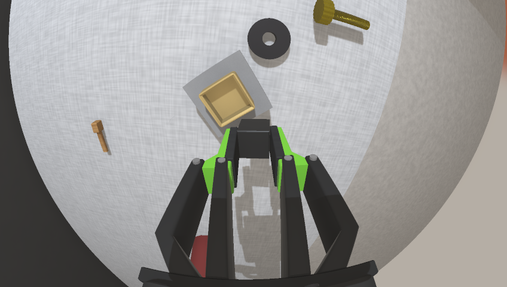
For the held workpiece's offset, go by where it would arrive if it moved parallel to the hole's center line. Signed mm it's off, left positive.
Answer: -24.1 mm
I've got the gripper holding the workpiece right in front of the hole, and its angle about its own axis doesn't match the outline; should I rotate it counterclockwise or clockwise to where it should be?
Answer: Rotate it 27.6° counterclockwise.
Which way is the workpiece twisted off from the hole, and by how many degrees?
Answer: Clockwise, 27.6°
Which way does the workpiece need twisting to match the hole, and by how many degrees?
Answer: Counterclockwise, 27.6°
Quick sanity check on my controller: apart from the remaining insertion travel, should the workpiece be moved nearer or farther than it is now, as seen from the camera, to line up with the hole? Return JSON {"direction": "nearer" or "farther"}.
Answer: {"direction": "nearer"}
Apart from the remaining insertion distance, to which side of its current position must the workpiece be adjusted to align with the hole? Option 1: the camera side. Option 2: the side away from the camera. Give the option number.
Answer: 1
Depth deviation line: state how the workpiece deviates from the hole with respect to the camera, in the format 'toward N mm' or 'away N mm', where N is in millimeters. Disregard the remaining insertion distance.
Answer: away 24.3 mm
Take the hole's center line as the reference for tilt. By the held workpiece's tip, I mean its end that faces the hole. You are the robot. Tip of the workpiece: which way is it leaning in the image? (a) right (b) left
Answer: a
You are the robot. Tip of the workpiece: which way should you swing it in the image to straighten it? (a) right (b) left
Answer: b
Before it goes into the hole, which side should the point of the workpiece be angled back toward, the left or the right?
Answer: It should be angled back toward the left.
